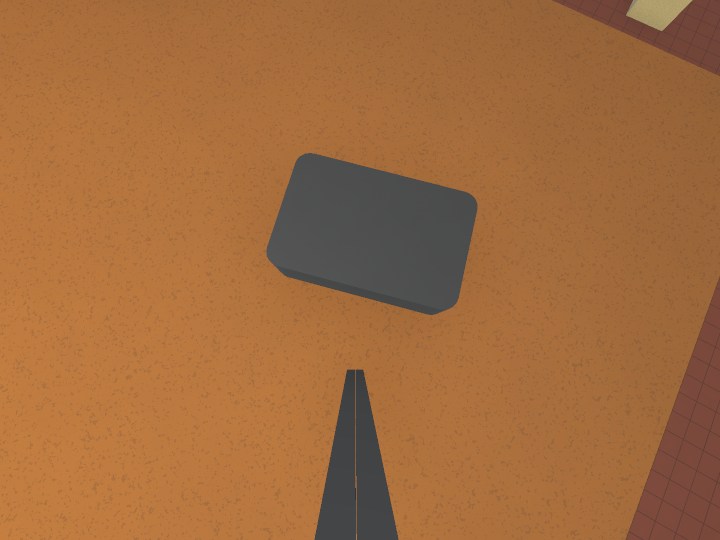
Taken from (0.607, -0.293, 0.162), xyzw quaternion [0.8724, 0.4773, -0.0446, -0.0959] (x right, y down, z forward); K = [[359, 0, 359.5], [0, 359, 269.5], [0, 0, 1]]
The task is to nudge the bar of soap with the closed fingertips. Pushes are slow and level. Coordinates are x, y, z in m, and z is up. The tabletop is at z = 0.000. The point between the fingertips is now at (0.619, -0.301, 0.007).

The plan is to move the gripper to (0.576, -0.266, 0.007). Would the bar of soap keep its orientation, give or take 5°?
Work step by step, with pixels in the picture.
The push goes from (355, 380) to (368, 254).
In the picture, it goes mostly up.
The center of mass is at (372, 236).
The push's line passes through the center of mass.
Pushing up, through the center of mass, slides it with almost no turn.
Answer: Yes.

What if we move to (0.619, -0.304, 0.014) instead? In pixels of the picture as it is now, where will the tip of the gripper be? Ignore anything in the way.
(348, 387)

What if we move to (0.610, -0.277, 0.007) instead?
(389, 330)
